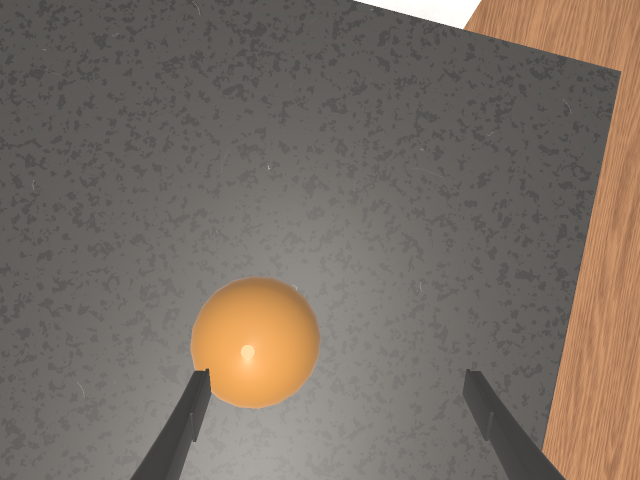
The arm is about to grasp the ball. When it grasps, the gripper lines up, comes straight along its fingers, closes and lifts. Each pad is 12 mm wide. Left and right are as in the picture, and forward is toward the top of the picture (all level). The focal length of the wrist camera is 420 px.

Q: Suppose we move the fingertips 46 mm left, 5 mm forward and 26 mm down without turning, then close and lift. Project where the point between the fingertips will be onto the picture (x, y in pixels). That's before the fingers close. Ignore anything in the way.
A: (231, 354)

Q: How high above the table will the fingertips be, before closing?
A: 29 mm

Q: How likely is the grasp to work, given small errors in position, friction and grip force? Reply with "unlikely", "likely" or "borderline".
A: likely
